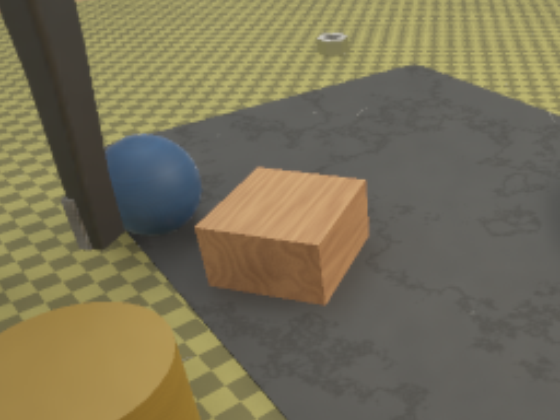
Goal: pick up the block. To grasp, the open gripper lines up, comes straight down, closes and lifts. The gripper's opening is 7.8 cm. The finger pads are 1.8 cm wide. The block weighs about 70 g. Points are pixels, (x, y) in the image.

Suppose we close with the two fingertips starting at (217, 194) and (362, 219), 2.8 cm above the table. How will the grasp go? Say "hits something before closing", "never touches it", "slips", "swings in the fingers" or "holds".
holds
